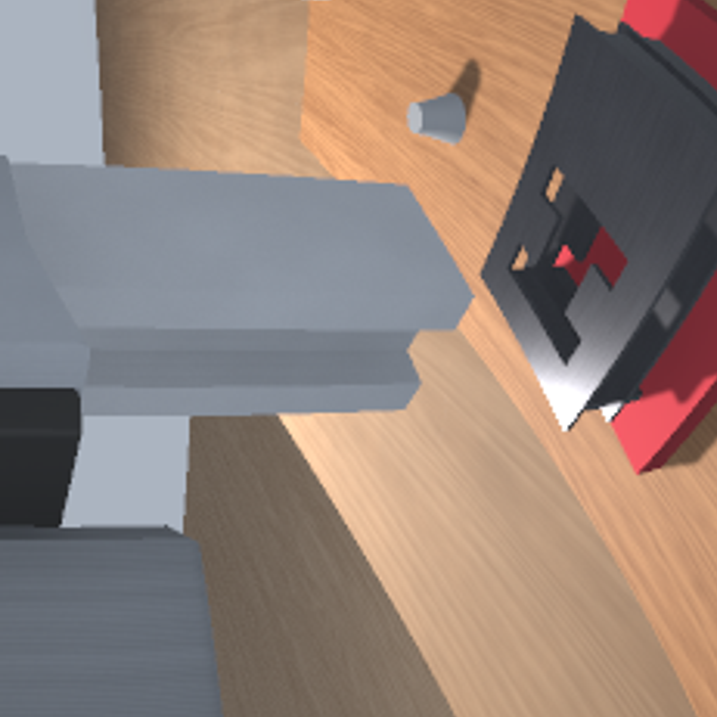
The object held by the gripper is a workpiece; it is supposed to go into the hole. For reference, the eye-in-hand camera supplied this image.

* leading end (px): [408, 297]
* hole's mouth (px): [562, 265]
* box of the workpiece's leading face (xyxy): [361, 189, 467, 403]
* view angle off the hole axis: 49°
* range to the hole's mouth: 21.0 cm
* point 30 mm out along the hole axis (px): [473, 271]
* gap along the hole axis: 50 mm
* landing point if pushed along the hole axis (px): [566, 283]
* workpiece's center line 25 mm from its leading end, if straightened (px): [311, 304]
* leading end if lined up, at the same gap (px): [404, 276]
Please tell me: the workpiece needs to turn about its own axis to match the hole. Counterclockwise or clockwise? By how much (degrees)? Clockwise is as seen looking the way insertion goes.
0°
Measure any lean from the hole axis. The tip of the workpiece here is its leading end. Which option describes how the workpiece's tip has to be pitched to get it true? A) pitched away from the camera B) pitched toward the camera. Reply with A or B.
B
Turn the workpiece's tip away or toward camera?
toward
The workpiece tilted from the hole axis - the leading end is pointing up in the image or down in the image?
down
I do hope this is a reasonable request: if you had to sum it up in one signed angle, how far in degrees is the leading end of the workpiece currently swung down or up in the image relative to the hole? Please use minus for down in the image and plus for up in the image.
-5°
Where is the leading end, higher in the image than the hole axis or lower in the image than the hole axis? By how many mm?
5 mm lower
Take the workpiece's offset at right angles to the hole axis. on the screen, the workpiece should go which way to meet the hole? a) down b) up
b
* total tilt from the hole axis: 6°
